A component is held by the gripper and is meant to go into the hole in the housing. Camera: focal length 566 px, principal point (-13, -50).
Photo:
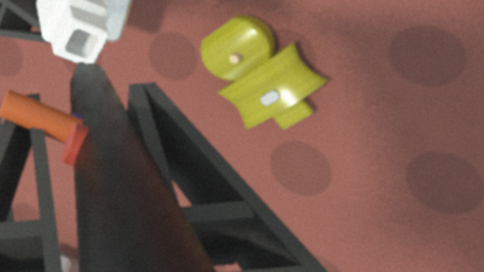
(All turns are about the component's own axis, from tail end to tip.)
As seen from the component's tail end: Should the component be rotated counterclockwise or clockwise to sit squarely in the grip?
Counterclockwise
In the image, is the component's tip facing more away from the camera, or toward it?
Away
